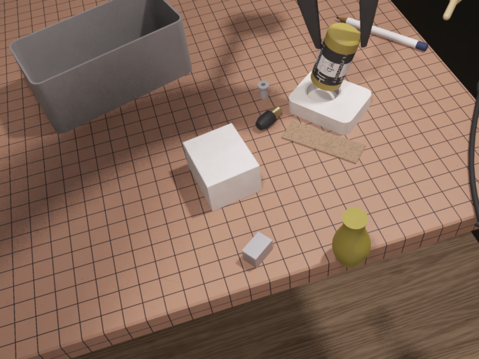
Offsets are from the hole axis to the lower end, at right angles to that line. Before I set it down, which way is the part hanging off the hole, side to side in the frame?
Right
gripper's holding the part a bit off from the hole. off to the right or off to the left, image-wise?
to the right
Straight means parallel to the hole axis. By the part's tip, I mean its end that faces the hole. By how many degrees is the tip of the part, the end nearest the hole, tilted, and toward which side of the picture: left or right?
15° to the left
